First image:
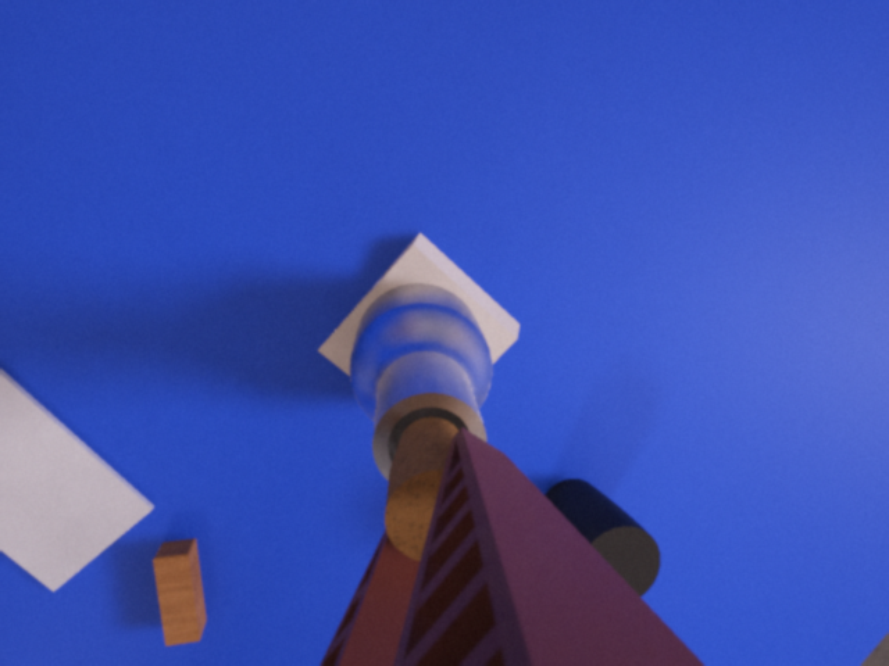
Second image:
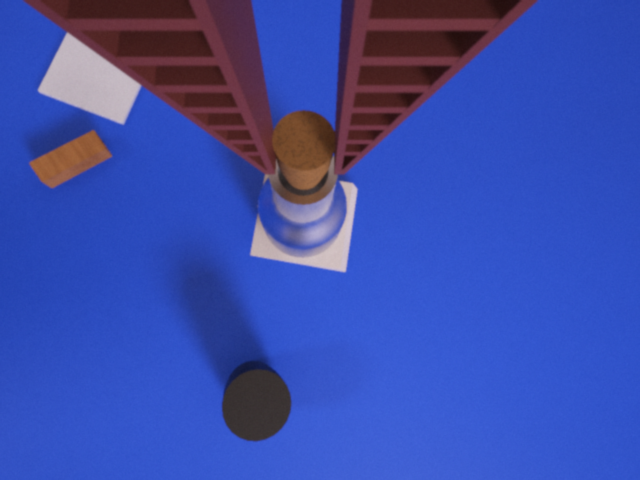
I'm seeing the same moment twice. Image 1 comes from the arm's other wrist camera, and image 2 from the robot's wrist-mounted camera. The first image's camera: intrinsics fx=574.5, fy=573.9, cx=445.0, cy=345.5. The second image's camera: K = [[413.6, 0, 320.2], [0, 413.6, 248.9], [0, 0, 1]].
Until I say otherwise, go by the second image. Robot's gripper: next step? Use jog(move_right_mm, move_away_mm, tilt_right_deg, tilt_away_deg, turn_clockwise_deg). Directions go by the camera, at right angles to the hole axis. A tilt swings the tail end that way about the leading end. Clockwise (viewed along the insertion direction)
jog(-0.2, 0.1, 0, 0, 0)
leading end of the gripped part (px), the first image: (430, 445)
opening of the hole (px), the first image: (430, 445)
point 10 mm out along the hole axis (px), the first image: (432, 469)
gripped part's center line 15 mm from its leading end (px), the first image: (435, 482)
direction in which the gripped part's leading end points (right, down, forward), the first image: [-0.08, -0.31, 0.95]
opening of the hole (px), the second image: (303, 171)
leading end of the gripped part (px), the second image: (303, 171)
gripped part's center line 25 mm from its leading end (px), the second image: (304, 142)
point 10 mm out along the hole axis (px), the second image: (303, 160)
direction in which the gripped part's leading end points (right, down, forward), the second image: [-0.05, 0.16, 0.99]
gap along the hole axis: 0.2 mm
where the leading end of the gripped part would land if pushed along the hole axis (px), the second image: (303, 171)
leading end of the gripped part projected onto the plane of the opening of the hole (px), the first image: (430, 445)
